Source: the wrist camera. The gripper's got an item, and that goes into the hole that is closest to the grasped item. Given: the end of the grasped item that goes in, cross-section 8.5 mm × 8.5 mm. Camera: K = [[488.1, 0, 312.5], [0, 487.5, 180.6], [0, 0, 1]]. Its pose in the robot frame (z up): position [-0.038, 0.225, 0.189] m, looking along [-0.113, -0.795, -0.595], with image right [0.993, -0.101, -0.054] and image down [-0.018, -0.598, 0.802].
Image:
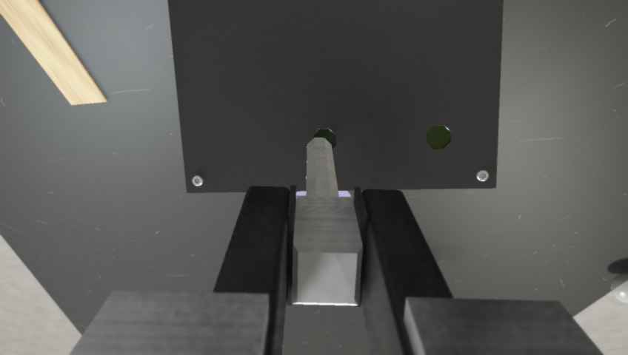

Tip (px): (319, 149)
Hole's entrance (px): (324, 140)
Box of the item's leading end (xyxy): [306, 137, 331, 160]
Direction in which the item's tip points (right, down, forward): [0.00, -0.34, 0.94]
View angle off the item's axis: 16 deg
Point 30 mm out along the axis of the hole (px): (317, 152)
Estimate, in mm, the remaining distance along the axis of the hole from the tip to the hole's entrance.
Hard to tell from nearly end-on: about 16 to 37 mm. A look from the side would help.
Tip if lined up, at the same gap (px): (318, 149)
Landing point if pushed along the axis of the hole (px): (324, 140)
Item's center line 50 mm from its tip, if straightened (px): (300, 179)
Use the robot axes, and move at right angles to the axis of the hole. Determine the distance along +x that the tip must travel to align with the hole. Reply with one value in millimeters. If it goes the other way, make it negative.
0
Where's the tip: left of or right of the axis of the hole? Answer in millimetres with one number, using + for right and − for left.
0
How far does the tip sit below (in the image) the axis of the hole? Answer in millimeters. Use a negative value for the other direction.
0
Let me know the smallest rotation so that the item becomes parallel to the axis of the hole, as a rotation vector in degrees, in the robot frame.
[-8, -5, 4]
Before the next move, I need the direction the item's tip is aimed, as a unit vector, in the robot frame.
[-0.11, -0.54, -0.83]
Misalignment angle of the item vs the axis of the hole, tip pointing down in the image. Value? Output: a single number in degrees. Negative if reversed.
-8
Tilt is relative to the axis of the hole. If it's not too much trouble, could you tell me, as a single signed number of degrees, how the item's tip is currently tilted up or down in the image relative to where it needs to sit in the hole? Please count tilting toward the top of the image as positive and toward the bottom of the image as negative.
+8°
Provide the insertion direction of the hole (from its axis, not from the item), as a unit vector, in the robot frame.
[0.00, -0.65, -0.76]
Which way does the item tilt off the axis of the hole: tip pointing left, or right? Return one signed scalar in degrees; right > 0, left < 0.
-6
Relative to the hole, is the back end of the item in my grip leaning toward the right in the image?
Yes
